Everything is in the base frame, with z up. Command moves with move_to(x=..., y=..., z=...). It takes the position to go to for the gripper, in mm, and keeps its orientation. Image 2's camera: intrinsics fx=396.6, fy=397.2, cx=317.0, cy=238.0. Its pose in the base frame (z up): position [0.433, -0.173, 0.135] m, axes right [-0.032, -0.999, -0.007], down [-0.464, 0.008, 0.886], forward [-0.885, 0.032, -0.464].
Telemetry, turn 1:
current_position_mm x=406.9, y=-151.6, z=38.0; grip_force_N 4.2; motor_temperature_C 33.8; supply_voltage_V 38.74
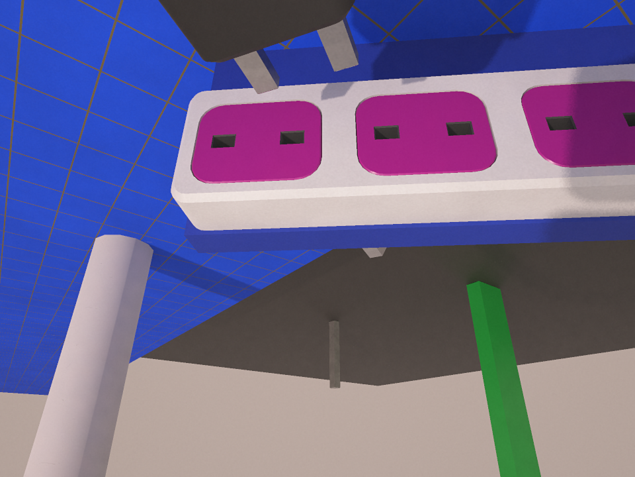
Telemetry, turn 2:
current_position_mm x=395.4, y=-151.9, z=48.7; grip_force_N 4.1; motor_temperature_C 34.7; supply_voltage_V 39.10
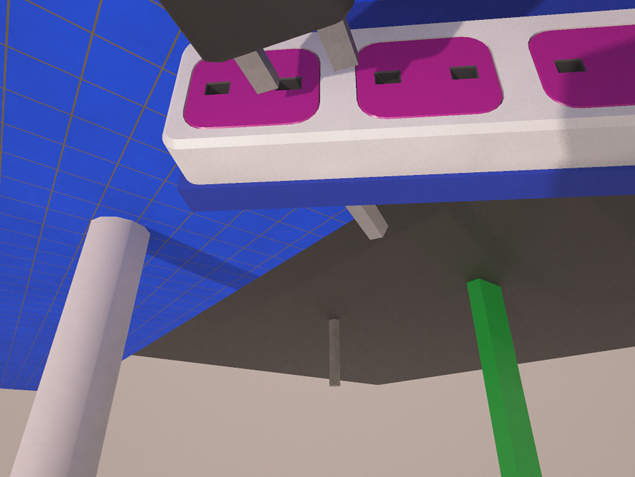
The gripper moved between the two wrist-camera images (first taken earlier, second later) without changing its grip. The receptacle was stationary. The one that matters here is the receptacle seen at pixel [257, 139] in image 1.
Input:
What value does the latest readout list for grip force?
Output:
4.1 N
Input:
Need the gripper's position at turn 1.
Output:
x=406.9, y=-151.6, z=38.0
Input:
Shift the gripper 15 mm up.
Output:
move_to(x=395.4, y=-151.9, z=63.7)
